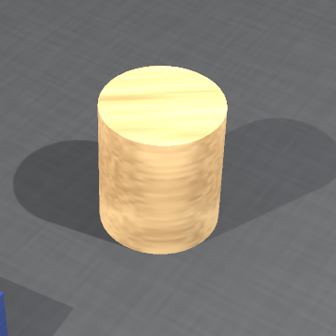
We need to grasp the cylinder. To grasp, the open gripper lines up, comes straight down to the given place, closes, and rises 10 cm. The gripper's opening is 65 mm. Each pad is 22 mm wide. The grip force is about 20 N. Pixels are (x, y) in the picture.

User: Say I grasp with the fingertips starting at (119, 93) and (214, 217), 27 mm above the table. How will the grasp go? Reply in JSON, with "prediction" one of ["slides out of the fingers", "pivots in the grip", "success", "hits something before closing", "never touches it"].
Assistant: {"prediction": "success"}
